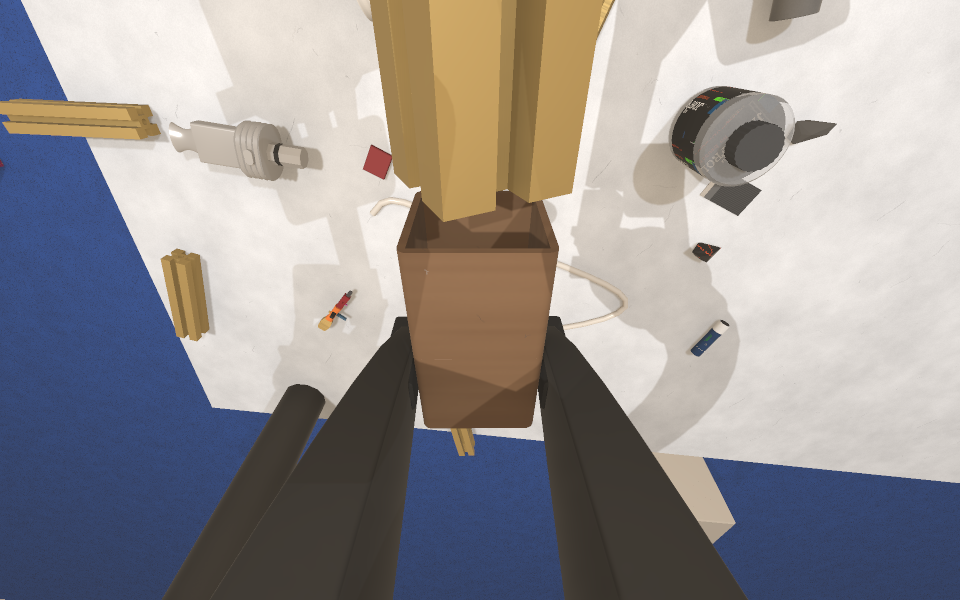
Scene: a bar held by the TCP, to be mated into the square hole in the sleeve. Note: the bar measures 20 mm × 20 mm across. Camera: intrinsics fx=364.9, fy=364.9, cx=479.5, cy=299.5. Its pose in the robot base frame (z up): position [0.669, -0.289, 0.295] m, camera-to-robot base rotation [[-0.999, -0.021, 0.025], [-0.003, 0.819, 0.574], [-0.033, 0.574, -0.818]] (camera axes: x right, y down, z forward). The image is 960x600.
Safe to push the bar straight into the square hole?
No. Turn the bar 28 deg clockwise, as seen from its rear end. Then push it straight in.
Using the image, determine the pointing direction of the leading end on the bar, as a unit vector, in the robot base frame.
[0.00, 1.00, -0.05]
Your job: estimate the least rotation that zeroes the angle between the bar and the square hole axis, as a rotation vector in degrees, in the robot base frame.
[0, 0, 0]
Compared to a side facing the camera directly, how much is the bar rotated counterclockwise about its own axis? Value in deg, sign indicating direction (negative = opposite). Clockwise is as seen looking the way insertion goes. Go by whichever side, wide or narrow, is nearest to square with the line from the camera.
28
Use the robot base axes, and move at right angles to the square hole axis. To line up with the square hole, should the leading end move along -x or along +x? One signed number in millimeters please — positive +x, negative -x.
0.0
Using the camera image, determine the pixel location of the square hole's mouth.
(477, 216)
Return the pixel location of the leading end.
(477, 182)
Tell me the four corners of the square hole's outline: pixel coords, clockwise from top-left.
(422, 193), (533, 193), (550, 248), (404, 248)
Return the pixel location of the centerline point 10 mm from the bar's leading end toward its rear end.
(477, 110)
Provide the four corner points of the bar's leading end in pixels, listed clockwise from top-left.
(394, 173), (501, 156), (571, 193), (443, 222)
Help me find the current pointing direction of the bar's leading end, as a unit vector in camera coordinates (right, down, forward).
[0.00, 0.79, 0.61]
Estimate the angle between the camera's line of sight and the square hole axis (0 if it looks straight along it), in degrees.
65
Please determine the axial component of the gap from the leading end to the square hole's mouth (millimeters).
5.6
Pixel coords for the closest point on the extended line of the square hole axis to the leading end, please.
(477, 182)
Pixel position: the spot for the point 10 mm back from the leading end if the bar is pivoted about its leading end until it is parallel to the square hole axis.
(477, 110)
